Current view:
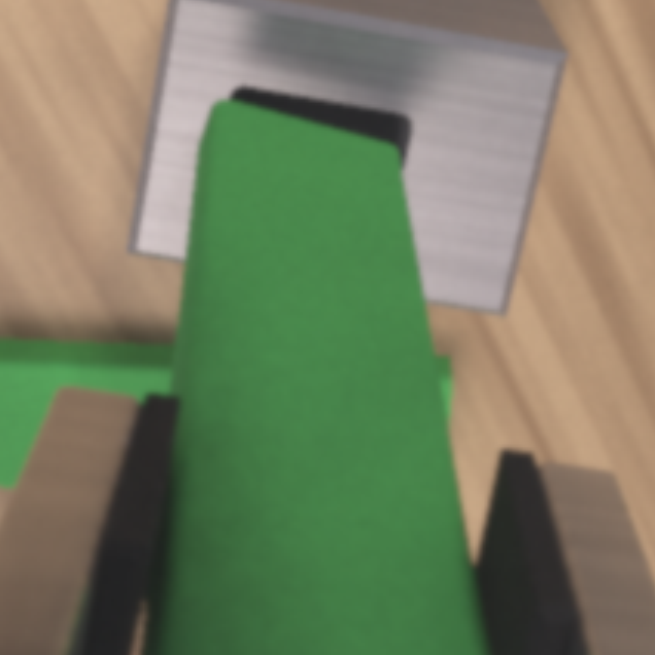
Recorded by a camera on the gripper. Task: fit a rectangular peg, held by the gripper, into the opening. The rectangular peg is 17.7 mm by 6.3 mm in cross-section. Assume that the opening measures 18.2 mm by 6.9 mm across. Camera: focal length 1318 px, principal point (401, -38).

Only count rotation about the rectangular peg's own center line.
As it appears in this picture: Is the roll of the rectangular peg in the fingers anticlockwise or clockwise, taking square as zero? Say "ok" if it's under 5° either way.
clockwise
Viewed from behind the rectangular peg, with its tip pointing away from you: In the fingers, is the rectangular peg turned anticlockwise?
no
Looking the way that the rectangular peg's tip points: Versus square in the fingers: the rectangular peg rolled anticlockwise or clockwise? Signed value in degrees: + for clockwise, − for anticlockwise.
8.2
